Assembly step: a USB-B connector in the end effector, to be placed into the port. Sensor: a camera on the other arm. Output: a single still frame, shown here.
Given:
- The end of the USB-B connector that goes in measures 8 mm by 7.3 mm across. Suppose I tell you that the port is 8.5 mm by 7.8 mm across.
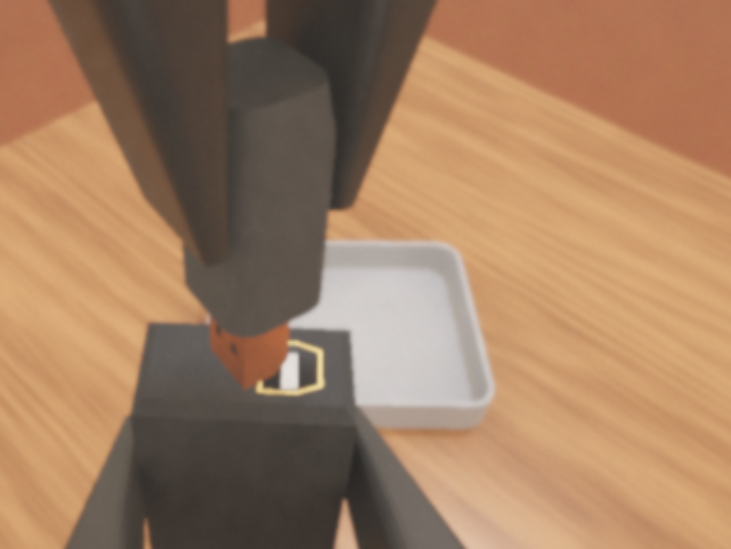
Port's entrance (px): (290, 367)
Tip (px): (251, 358)
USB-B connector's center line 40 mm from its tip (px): (252, 70)
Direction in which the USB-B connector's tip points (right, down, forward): [0.01, 0.72, 0.69]
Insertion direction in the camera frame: [0.00, 0.72, 0.69]
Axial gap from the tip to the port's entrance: 8.3 mm
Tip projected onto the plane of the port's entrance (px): (250, 399)
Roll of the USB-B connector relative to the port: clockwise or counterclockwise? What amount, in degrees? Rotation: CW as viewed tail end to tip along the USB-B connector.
Counterclockwise, 35 deg
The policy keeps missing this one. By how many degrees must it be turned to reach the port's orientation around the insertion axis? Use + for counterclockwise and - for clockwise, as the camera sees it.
-35°
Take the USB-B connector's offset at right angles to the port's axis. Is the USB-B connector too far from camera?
No
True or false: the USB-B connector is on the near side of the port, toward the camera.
True
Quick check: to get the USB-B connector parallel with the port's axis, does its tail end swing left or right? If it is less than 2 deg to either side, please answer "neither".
neither
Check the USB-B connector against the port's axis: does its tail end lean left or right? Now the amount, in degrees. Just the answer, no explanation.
Left, 1 deg
